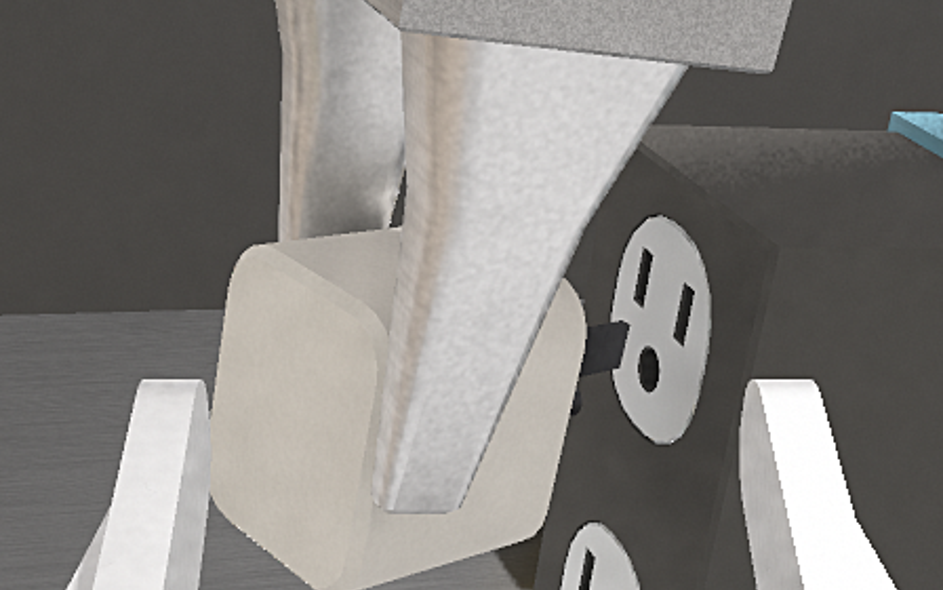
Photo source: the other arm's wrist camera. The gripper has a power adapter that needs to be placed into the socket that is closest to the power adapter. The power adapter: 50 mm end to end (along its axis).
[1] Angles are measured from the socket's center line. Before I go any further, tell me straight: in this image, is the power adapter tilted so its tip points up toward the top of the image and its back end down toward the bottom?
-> Yes
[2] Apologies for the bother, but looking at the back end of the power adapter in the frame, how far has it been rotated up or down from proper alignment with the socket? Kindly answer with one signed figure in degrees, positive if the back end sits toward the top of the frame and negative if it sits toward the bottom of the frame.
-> -7.2°
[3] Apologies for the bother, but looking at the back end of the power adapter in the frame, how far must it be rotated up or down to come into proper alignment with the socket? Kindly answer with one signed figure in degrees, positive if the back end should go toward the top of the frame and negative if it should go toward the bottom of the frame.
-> +7.2°
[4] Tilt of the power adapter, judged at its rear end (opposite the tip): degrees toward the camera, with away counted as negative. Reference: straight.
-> 21.7°
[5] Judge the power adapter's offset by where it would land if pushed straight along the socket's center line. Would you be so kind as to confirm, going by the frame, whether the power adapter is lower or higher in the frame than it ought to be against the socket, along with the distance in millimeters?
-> Lower, 4 mm
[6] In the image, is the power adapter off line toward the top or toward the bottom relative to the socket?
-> Toward the bottom
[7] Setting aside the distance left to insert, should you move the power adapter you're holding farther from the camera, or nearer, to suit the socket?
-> Nearer
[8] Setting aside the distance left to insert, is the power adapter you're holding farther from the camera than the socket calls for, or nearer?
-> Farther
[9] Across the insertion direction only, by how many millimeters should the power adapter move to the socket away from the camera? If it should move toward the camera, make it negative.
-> -2 mm
